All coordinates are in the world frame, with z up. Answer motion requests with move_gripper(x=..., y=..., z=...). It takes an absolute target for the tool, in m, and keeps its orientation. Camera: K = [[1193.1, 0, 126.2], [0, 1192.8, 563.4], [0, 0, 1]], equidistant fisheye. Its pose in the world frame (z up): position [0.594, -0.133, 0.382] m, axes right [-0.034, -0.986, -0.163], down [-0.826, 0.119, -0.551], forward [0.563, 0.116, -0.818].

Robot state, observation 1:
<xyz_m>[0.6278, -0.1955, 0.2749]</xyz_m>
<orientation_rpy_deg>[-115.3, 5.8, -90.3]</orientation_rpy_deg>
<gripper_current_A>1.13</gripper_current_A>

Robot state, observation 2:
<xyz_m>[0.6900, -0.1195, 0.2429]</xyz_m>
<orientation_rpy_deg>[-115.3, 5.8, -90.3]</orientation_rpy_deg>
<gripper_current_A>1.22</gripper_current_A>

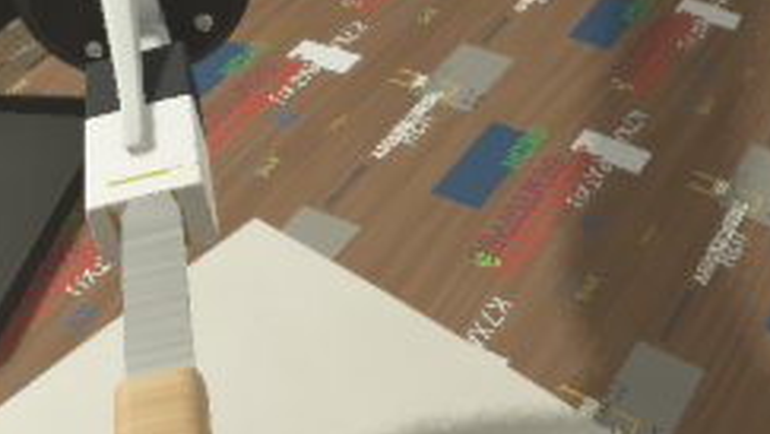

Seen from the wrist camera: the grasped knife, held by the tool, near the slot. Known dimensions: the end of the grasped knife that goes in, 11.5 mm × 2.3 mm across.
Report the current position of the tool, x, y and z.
[0.6900, -0.1195, 0.2429]
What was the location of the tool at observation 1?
[0.6278, -0.1955, 0.2749]
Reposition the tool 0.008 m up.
move_gripper(x=0.6900, y=-0.1195, z=0.2509)
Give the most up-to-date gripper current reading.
1.22 A
